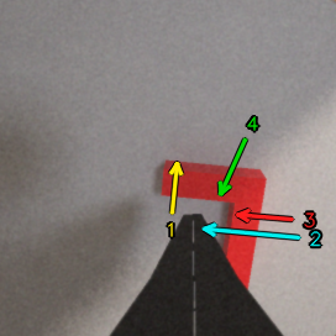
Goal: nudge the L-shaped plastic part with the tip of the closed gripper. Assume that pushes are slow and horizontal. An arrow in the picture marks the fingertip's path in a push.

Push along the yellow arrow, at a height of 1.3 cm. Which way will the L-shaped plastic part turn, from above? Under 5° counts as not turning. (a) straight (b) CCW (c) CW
c
